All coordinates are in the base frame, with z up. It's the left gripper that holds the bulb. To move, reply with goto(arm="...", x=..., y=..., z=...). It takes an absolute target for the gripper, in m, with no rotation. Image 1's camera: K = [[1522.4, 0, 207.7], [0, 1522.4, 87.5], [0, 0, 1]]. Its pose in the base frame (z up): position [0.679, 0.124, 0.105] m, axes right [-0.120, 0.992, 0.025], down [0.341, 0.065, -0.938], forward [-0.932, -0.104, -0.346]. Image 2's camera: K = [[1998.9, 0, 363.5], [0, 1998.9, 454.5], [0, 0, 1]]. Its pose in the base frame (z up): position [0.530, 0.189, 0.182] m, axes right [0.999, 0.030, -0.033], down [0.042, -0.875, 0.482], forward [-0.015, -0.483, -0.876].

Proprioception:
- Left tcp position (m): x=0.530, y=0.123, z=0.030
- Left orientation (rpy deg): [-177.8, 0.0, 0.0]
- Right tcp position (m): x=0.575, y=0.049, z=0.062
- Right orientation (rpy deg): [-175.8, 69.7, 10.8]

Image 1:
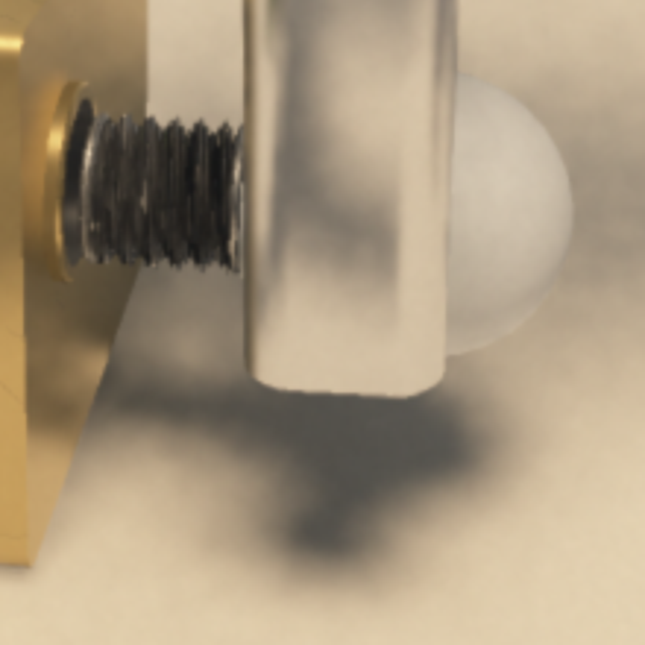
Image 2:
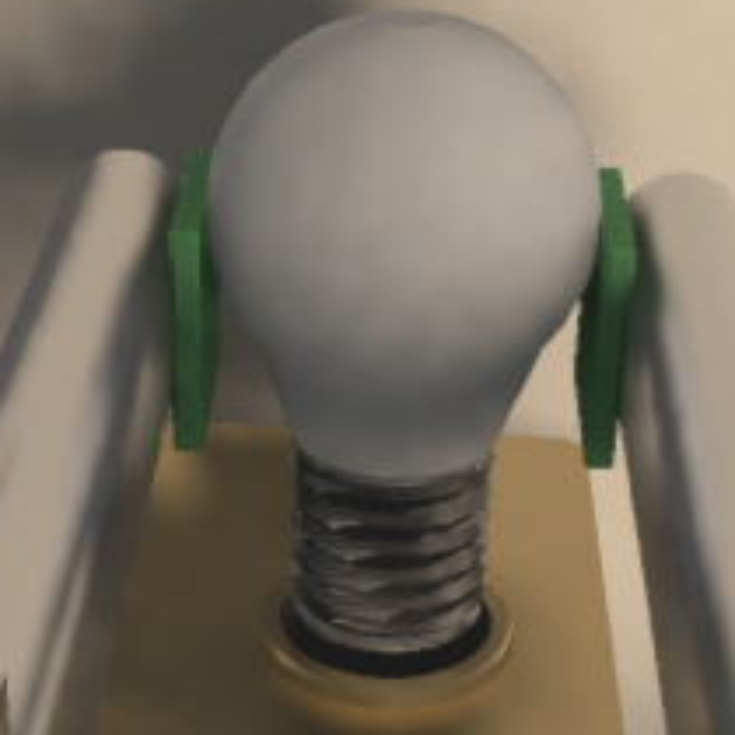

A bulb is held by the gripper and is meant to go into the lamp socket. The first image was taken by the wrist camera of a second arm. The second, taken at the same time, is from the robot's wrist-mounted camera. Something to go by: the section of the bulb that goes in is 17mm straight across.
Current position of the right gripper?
x=0.575, y=0.049, z=0.062
